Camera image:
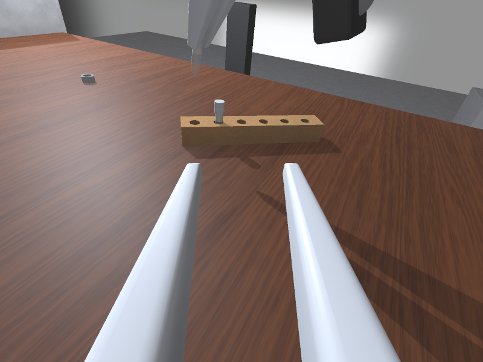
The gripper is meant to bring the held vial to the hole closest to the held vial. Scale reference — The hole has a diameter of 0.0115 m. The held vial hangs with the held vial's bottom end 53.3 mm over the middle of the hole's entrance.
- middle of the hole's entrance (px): (195, 122)
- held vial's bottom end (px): (194, 76)
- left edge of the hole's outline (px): (189, 122)
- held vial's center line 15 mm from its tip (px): (196, 60)
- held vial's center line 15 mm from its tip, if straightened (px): (194, 60)
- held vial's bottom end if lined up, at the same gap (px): (193, 74)
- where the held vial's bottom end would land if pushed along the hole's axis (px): (195, 124)

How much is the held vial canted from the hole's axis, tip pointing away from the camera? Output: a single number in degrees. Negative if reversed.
-1

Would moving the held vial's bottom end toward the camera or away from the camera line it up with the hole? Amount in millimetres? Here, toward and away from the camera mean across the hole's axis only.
Unclear from this view: somewhere between 0.0 mm and 12.0 mm away. A closer look or another angle would help.
